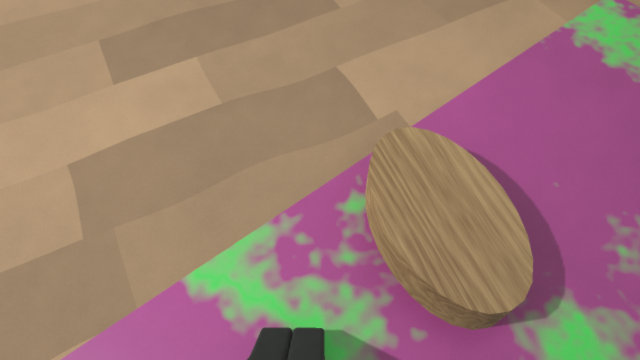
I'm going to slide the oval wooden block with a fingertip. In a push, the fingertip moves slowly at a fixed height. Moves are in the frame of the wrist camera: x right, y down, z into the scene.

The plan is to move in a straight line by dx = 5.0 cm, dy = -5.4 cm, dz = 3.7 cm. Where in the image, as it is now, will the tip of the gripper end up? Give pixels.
(419, 174)

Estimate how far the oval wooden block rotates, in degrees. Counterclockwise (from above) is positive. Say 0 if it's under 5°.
-40
